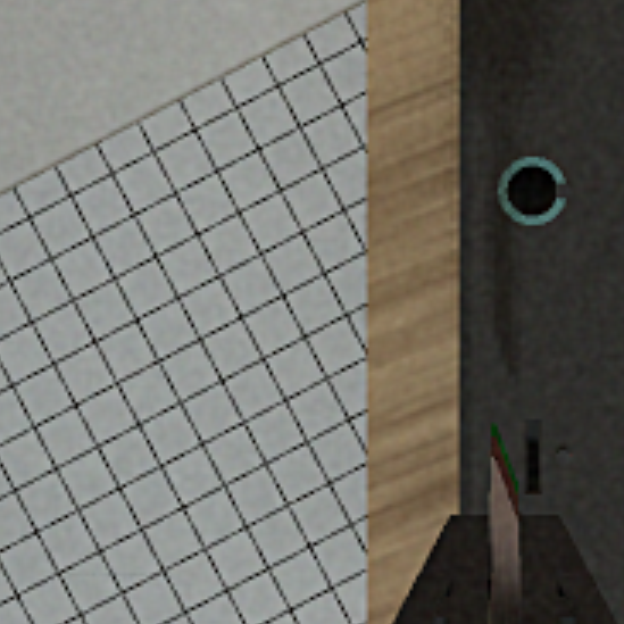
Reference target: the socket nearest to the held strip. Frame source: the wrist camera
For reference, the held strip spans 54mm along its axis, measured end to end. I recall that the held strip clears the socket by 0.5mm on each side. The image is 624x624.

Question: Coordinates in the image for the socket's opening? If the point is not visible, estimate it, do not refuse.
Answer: [532, 456]

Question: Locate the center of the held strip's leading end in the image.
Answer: [504, 454]

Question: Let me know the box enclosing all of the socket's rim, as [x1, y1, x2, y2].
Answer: [526, 420, 539, 492]

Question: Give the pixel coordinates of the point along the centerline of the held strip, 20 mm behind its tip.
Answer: [504, 531]

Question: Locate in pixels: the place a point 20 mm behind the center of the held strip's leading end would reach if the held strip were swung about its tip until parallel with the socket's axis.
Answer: [504, 531]

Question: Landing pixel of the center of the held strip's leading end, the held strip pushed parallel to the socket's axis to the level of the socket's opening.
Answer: [504, 431]

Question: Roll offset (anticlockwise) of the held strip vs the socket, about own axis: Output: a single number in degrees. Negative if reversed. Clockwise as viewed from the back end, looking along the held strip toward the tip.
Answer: 20.3

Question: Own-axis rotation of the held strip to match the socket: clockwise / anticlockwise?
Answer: Clockwise

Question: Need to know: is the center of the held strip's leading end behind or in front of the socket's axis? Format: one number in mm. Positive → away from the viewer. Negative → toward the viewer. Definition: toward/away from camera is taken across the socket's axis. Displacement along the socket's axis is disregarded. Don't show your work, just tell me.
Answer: -3.4

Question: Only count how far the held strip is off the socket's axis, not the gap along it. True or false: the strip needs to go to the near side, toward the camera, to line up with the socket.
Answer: False

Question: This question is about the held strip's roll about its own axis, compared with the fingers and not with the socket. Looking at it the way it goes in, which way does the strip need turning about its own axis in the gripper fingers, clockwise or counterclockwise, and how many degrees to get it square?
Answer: 20.3° clockwise

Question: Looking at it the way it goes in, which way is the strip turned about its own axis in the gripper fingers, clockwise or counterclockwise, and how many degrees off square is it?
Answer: 20.3° counterclockwise
